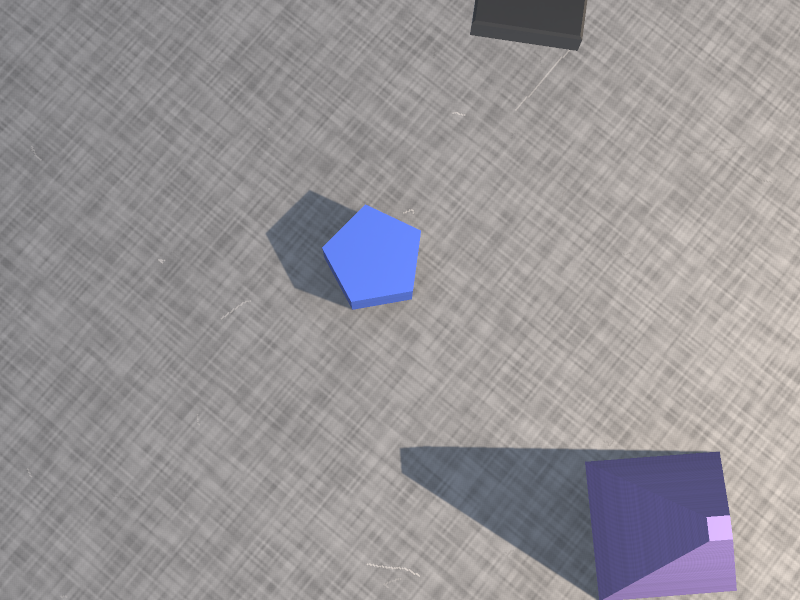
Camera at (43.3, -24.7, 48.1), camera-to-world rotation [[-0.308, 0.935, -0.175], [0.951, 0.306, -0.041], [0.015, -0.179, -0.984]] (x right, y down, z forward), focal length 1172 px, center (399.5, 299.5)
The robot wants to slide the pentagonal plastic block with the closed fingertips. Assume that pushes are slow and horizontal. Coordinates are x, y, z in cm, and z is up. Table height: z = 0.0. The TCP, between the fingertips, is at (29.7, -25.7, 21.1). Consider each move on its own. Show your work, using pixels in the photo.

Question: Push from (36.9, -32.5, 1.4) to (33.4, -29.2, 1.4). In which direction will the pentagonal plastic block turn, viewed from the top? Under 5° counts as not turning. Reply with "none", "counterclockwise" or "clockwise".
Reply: Center of mass: (374, 259)
Path: (247, 300) to (351, 246)
Looking along the push, its line passes 0.9 cm left of the center of mass.
Pushing on the left turns it clockwise.
Answer: clockwise

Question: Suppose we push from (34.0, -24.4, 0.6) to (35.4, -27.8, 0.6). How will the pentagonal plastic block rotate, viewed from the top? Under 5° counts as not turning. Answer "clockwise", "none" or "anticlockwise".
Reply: Center of mass: (374, 259)
Path: (459, 299) to (369, 304)
Looking along the push, its line passes 1.8 cm left of the center of mass.
Pushing on the left turns it clockwise.
Answer: clockwise

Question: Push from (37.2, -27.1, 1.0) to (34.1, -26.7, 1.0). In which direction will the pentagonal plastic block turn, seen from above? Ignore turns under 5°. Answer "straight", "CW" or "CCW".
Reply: Center of mass: (374, 259)
Path: (371, 350) to (404, 283)
Looking along the push, its line passes 1.5 cm right of the center of mass.
Pushing on the right turns it counterclockwise.
Answer: CCW

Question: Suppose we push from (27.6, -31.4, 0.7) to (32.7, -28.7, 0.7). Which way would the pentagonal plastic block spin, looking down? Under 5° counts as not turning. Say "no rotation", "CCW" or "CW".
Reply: Center of mass: (374, 259)
Path: (346, 105) to (370, 236)
The line of the push goes through the center of mass.
That leaves almost no lever to turn it.
Answer: no rotation
